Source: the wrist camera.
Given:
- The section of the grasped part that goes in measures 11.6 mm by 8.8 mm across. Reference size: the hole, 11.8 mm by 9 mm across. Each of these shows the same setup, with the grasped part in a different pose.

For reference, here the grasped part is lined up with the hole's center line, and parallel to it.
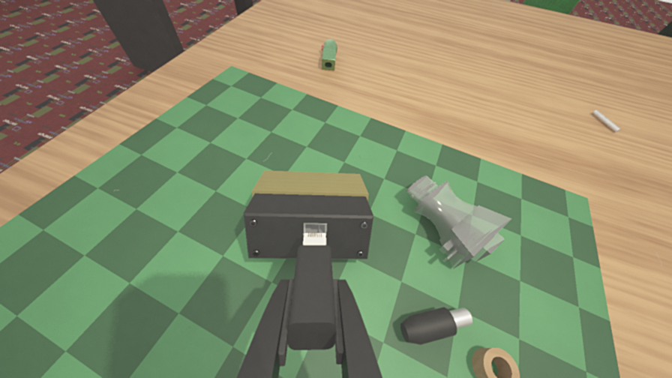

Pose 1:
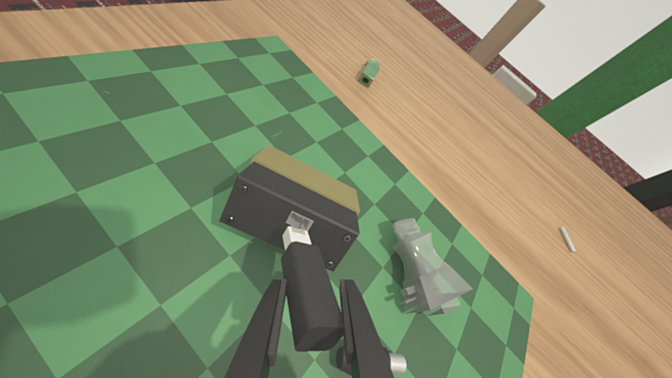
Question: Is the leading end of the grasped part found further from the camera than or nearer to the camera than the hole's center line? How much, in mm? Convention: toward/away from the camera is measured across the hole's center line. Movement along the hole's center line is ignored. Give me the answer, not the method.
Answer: 3.2 mm further
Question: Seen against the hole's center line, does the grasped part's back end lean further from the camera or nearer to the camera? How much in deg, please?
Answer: 4° further
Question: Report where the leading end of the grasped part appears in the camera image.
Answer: (295, 233)
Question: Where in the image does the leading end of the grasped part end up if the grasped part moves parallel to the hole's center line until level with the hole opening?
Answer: (297, 226)
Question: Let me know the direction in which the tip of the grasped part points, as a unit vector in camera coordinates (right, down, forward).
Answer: [-0.30, -0.51, 0.81]

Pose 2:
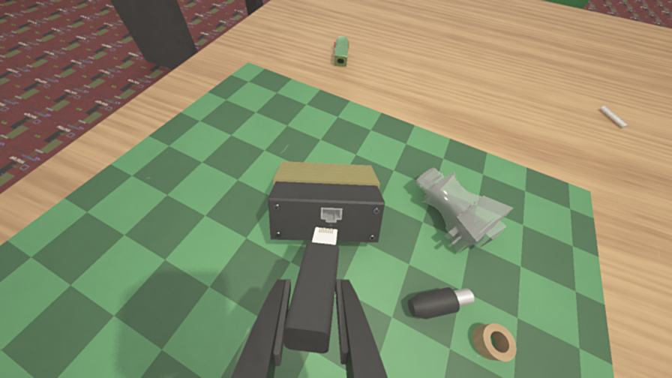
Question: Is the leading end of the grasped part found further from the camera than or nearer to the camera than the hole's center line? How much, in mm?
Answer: 2.9 mm nearer
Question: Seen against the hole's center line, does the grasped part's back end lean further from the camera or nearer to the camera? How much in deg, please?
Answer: 5° further
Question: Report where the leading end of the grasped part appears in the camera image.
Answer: (326, 233)
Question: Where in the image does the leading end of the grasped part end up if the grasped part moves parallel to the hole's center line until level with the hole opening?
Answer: (326, 210)
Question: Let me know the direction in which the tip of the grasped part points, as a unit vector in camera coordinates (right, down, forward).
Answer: [0.09, -0.50, 0.86]

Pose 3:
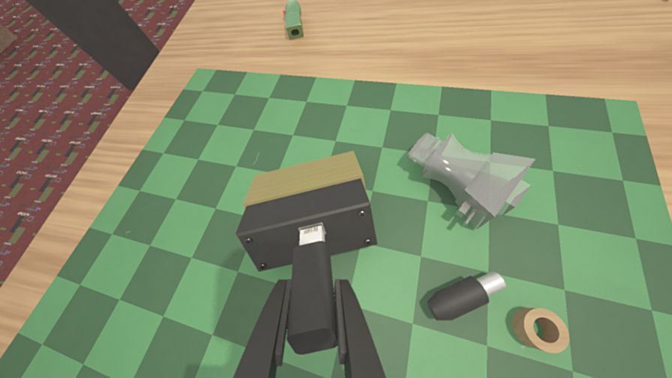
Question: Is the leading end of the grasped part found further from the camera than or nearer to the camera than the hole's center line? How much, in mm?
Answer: 0.1 mm nearer
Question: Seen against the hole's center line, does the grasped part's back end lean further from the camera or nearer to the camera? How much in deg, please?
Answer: 0°
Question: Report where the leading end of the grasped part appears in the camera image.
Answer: (312, 232)
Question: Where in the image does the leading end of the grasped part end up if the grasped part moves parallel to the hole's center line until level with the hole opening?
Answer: (312, 230)
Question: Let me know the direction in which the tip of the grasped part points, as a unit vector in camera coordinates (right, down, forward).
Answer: [-0.09, -0.52, 0.85]

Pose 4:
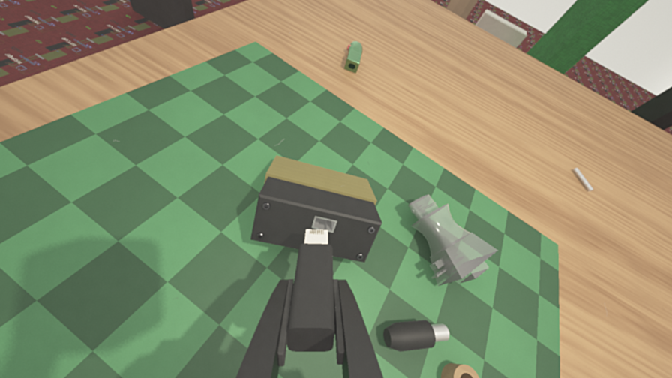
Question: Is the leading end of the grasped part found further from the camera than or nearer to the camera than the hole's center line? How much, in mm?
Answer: 1.2 mm nearer
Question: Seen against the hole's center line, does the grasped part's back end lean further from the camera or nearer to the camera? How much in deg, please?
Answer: 3° further
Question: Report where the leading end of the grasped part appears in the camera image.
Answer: (316, 234)
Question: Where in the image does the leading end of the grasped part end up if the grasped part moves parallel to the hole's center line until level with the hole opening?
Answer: (317, 222)
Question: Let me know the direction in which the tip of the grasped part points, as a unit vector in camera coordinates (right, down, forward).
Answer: [-0.03, -0.48, 0.88]

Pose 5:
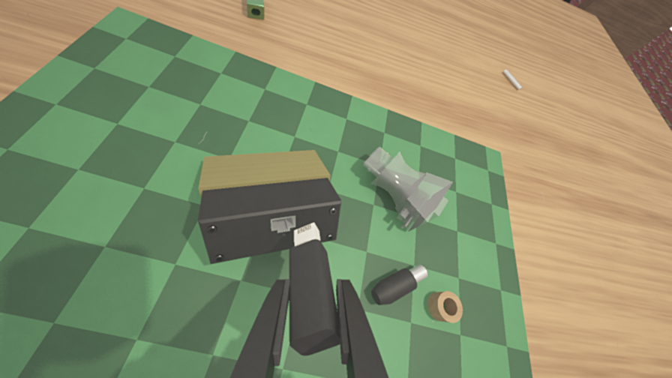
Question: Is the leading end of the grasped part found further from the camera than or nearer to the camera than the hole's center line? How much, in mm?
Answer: 2.2 mm further
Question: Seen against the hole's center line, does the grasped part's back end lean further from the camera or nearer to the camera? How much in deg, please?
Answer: 3° nearer
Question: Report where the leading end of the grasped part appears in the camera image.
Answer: (306, 230)
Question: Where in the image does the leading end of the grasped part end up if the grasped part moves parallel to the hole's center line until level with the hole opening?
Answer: (302, 219)
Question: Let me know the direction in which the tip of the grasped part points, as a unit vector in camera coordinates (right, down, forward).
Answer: [-0.16, -0.56, 0.82]

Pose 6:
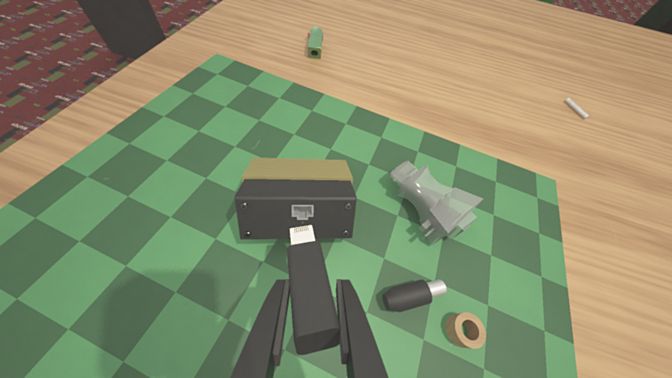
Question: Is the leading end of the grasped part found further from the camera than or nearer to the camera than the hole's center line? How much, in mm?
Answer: 1.5 mm nearer
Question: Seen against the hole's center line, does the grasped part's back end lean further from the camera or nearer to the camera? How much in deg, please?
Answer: 6° further
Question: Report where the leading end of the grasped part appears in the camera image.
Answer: (301, 231)
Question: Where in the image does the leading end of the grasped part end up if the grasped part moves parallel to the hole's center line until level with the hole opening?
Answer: (302, 208)
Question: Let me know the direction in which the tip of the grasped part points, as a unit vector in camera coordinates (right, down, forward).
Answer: [-0.22, -0.54, 0.81]

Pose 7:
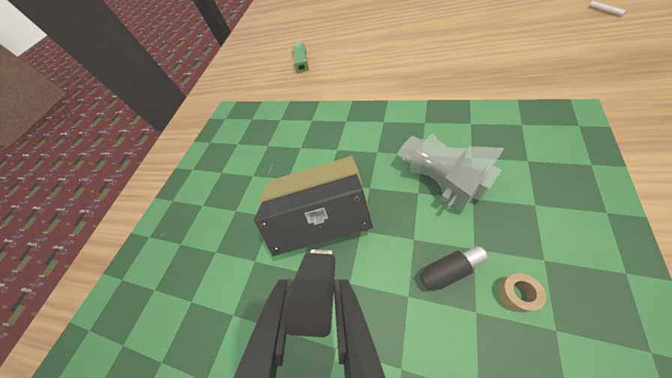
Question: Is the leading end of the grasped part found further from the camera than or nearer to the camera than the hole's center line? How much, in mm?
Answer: 9.6 mm further
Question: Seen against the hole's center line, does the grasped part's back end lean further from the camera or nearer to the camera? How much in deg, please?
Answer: 19° nearer
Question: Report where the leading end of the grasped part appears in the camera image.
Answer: (321, 255)
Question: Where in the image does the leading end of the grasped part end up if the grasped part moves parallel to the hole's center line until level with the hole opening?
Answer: (321, 227)
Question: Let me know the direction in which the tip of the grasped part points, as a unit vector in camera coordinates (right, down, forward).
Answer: [0.02, -0.08, 1.00]
